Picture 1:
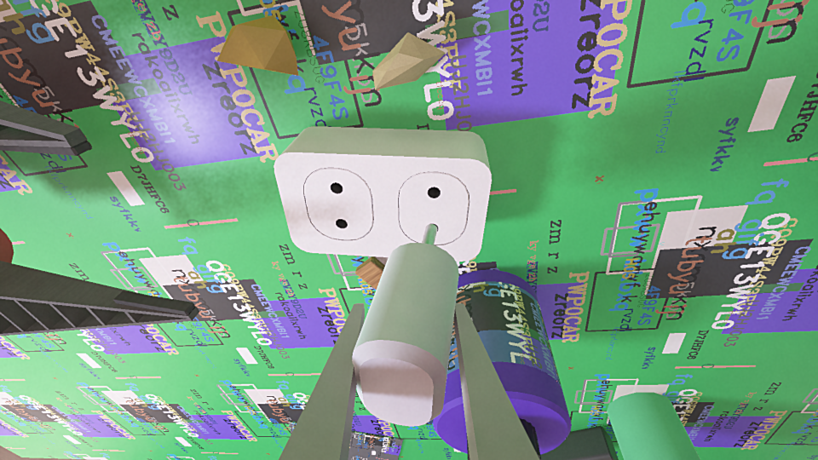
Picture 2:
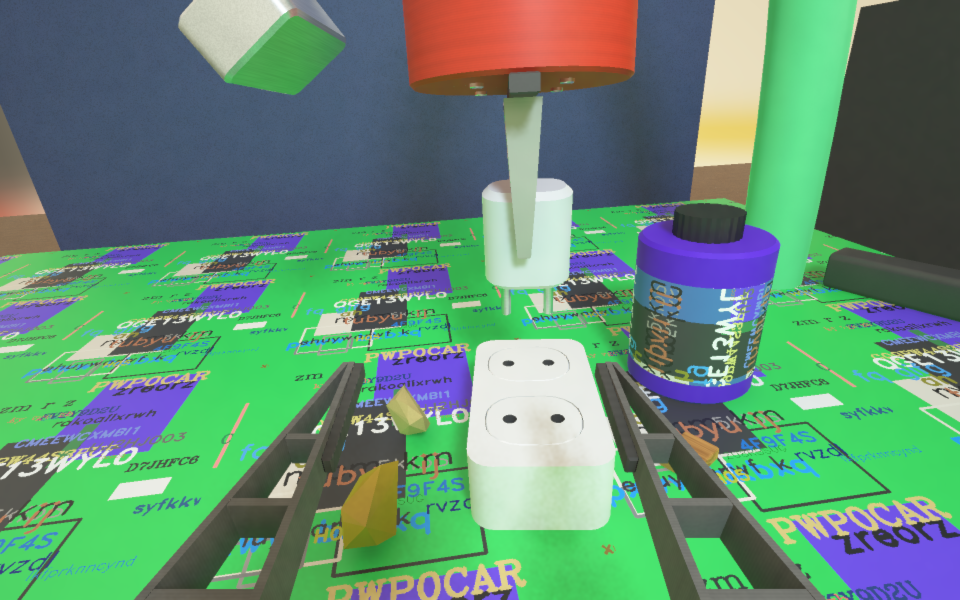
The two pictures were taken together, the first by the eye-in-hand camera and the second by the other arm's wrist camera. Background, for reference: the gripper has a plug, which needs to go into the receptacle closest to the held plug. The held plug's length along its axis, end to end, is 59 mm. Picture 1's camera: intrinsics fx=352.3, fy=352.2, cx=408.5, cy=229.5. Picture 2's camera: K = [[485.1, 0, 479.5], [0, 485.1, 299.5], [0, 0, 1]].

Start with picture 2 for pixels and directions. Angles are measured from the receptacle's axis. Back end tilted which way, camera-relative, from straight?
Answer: Toward the camera.

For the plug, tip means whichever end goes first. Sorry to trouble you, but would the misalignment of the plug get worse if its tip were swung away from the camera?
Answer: Yes

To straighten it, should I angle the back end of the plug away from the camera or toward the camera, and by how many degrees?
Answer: Away from the camera, 6 degrees
